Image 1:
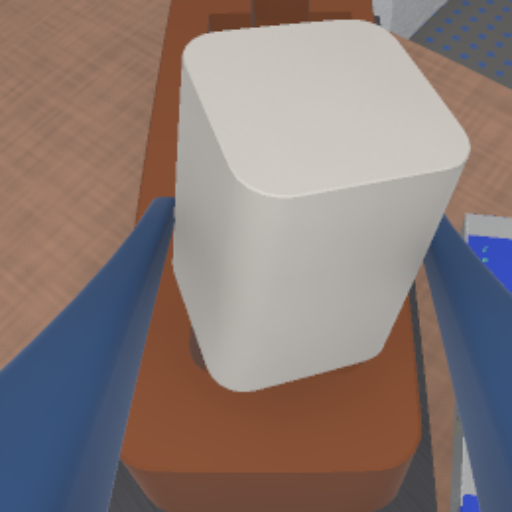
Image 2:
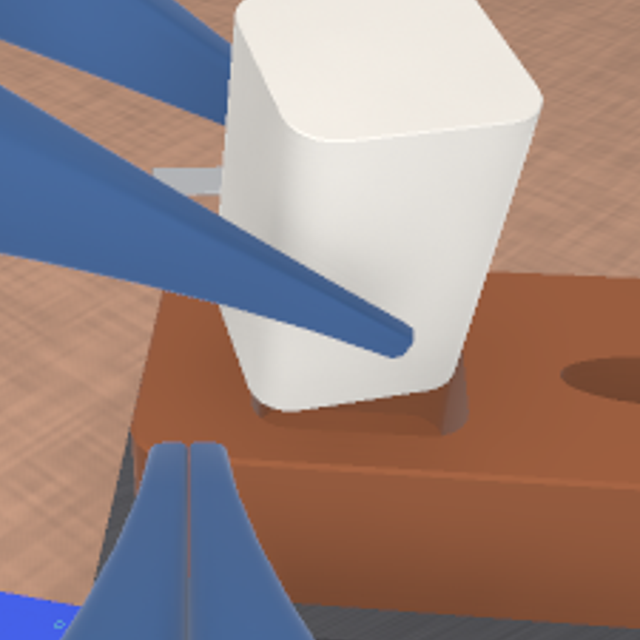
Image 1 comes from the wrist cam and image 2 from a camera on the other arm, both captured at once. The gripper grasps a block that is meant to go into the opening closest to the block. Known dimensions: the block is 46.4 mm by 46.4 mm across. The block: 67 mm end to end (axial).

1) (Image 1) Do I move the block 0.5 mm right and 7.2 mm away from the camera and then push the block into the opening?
No. Swing the block's tail end 9° left and 4° toward the camera, pivoting on its bottom. Roll it 20° clockwise, as seen from its tail end. Then make that move, and guide it straight in.

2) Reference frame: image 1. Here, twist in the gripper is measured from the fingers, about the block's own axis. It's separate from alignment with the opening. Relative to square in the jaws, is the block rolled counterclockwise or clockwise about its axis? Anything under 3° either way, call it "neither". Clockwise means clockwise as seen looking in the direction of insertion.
Counterclockwise
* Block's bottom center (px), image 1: [277, 299]
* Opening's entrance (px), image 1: [279, 296]
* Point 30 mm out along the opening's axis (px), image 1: [276, 231]
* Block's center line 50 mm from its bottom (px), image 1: [309, 158]
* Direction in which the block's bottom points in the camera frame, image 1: [-0.14, 0.65, 0.75]
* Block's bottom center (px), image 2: [330, 324]
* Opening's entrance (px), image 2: [359, 365]
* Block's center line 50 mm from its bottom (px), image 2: [368, 134]
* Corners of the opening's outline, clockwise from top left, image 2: [263, 301], [458, 311], [471, 439], [248, 425]
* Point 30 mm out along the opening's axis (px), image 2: [371, 251]
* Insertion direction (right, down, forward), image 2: [0.02, 0.73, 0.68]
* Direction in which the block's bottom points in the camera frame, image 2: [-0.04, 0.61, 0.79]
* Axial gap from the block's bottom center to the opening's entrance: 10.7 mm
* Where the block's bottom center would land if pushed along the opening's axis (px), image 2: [327, 363]
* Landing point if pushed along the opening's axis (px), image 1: [278, 319]
